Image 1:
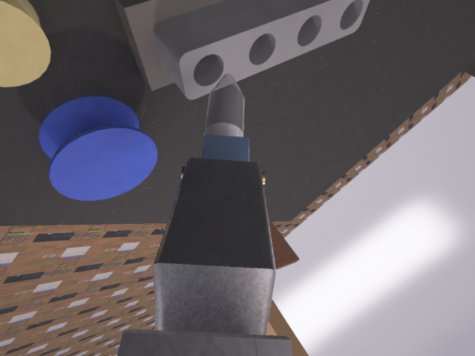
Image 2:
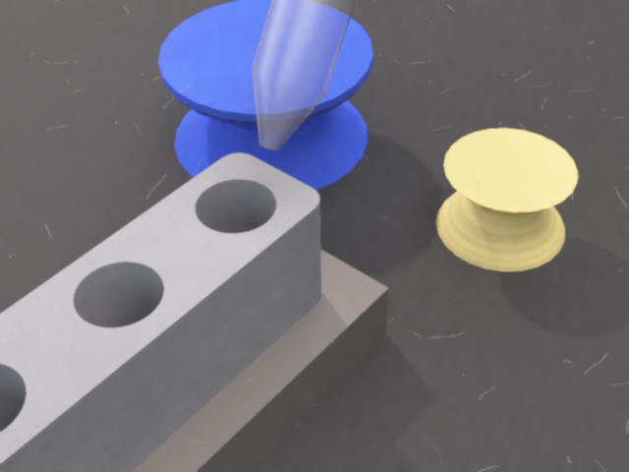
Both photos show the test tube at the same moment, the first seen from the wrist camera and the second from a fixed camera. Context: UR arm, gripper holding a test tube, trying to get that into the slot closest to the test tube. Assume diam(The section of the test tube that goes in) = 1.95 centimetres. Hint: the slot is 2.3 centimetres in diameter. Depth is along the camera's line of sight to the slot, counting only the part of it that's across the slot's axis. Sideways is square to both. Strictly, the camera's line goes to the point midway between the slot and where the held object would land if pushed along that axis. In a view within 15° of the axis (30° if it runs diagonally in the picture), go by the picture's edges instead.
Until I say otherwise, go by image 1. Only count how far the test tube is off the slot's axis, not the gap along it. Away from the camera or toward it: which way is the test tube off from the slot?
toward
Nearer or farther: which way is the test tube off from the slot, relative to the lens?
Nearer
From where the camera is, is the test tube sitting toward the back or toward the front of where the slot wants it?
front
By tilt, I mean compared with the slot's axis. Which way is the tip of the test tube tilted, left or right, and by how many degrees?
Right, 31 degrees
